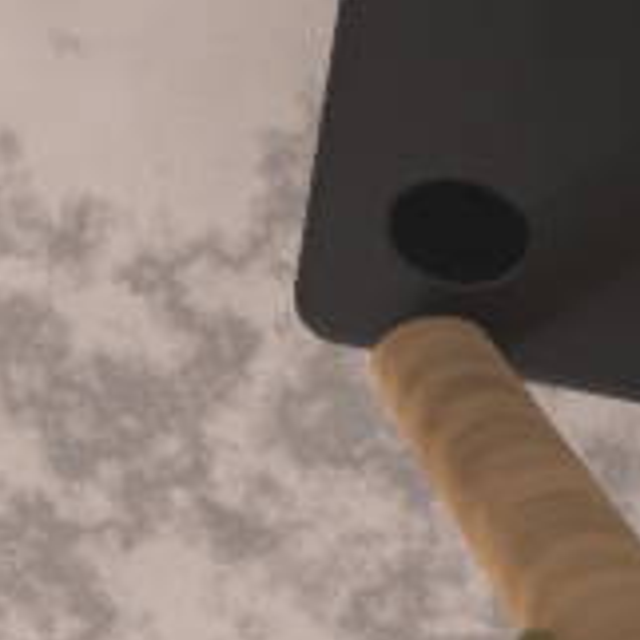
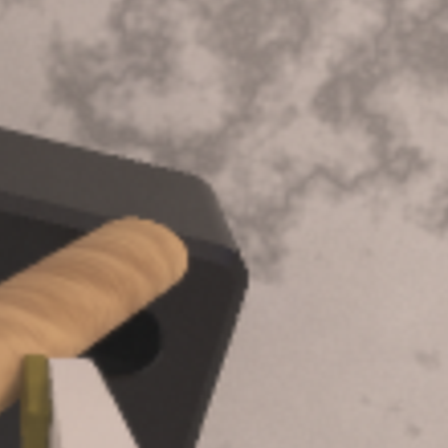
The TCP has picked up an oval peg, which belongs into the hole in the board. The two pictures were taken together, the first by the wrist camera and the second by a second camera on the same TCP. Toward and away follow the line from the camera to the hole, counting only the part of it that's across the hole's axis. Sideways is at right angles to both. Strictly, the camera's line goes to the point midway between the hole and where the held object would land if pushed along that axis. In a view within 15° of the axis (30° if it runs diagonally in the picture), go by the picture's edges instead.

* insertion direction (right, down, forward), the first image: [0.06, -0.28, 0.96]
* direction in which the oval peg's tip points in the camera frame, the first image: [-0.31, -0.34, 0.89]
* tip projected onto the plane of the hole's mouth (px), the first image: (433, 347)
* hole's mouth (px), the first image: (457, 234)
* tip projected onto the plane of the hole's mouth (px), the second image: (136, 247)
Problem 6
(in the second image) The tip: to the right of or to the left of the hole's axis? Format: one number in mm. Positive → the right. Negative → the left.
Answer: 6.1
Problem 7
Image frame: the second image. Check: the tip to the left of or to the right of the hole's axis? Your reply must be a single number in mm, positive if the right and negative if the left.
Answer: 6.1
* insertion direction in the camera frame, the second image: [0.03, -0.39, 0.92]
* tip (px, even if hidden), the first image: (430, 357)
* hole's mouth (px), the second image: (106, 337)
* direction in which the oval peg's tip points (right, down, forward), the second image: [0.39, -0.27, 0.88]
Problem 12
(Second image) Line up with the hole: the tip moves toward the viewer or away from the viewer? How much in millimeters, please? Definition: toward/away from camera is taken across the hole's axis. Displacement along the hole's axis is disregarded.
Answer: 10.9 mm away
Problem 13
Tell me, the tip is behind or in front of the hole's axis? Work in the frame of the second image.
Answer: in front
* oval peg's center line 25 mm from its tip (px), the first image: (499, 462)
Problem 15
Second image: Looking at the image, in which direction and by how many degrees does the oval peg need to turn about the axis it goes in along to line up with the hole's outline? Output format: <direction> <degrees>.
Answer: clockwise 11
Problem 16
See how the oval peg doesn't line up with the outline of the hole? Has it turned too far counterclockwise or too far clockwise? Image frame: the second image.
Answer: counterclockwise
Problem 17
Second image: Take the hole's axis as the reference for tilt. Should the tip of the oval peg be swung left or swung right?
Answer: It should be swung left.
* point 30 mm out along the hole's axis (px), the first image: (419, 325)
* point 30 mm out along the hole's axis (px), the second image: (123, 426)
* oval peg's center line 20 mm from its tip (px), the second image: (88, 287)
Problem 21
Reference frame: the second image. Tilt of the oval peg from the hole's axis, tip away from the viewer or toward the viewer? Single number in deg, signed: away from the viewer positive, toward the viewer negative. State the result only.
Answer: 11
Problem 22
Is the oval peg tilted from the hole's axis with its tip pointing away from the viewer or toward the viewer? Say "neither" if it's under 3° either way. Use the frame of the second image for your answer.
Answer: away
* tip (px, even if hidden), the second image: (138, 254)
